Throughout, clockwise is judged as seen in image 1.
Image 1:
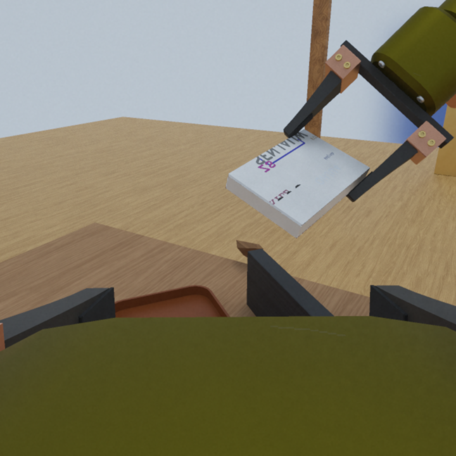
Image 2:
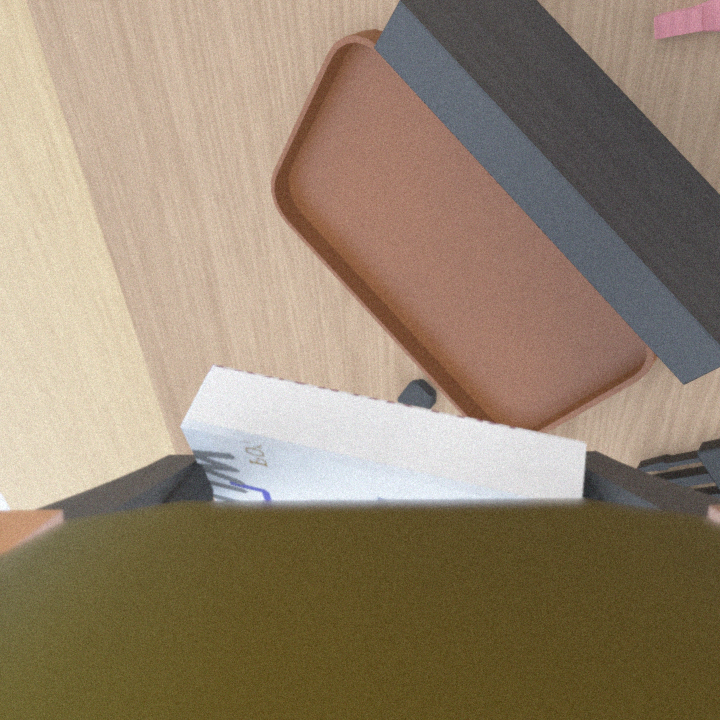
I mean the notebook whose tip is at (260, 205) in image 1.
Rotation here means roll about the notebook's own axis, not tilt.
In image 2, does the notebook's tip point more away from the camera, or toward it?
Away

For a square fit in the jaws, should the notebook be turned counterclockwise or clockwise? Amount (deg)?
Clockwise, 15 degrees
